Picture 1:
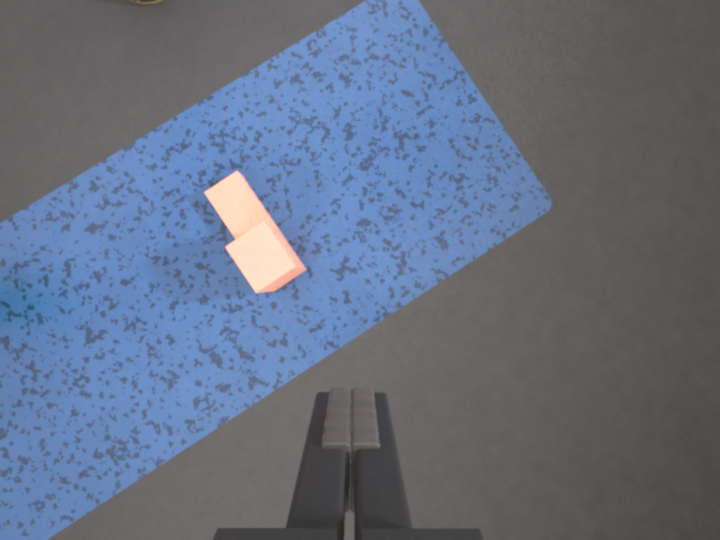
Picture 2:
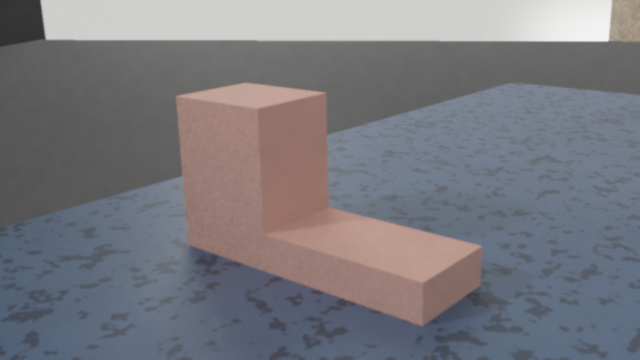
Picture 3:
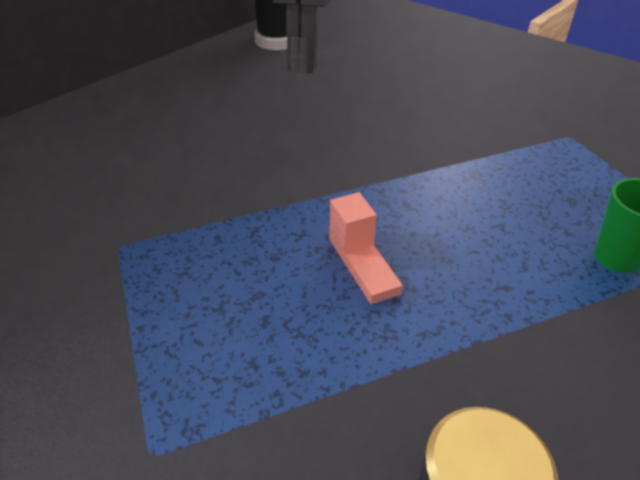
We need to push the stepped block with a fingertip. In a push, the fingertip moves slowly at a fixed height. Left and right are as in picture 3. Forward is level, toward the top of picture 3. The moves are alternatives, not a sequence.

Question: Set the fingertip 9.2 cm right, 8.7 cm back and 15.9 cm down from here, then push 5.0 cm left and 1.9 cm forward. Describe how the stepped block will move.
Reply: It slides, and turns counterclockwise by about 30° (seen from above).

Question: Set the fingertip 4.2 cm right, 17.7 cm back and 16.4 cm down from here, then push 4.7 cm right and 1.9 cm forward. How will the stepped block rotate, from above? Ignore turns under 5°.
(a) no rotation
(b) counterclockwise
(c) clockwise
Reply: b

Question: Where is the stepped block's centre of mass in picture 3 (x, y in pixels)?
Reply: (357, 239)

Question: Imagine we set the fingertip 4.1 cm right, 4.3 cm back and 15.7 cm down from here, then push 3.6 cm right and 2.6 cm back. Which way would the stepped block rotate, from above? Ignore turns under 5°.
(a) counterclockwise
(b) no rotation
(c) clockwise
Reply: c

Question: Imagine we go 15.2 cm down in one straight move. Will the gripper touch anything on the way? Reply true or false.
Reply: false

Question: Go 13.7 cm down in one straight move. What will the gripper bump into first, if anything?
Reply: Nothing

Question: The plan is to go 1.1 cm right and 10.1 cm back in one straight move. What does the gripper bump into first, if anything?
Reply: Nothing
